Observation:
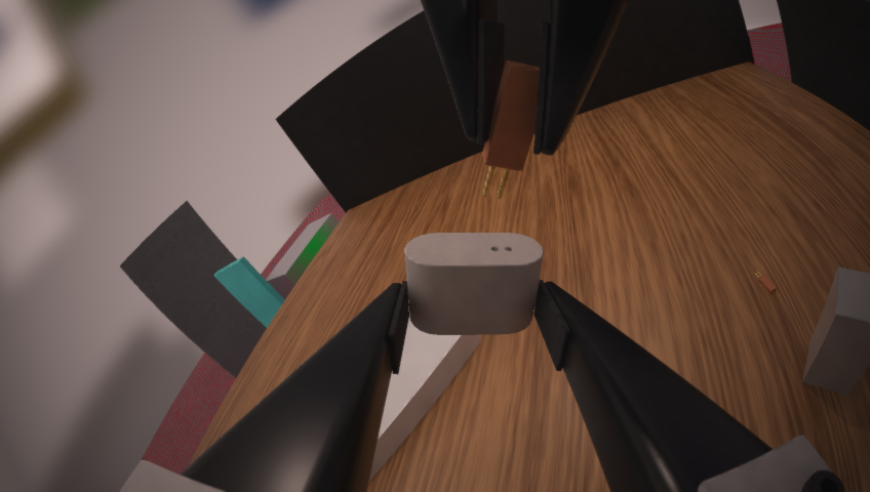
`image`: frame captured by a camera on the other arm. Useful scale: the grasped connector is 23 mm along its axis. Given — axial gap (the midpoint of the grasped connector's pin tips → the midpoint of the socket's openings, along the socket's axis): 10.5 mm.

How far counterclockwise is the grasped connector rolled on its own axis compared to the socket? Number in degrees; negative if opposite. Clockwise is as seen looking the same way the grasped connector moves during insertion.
3
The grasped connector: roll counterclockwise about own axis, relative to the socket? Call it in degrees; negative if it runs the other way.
3
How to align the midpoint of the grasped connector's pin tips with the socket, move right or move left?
right
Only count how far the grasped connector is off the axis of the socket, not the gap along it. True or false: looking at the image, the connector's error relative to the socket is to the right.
False
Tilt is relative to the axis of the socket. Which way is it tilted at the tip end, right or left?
left
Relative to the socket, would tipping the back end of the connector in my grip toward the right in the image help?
No
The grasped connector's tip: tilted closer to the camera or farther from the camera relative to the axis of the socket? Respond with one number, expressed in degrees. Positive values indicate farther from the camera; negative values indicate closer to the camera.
11
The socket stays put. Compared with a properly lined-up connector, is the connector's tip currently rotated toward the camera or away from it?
The tip is rotated 11° away from the camera.
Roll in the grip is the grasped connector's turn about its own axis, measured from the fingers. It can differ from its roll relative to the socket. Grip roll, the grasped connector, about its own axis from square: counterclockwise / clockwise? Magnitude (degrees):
counterclockwise, 31 degrees
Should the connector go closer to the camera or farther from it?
Farther
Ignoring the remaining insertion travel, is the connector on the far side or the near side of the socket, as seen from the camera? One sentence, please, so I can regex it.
It is on the near side.
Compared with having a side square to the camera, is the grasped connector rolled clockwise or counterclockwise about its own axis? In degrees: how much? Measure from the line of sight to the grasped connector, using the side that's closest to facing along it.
counterclockwise, 17 degrees
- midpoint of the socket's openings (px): (502, 248)
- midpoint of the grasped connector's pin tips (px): (491, 196)
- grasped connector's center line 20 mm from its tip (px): (524, 83)
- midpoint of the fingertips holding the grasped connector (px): (515, 142)
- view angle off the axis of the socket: 61 degrees
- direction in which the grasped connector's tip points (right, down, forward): [-0.16, 0.73, 0.67]
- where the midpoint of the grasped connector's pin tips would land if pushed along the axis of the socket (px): (488, 250)
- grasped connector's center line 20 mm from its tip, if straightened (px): (495, 76)
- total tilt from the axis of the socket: 17 degrees
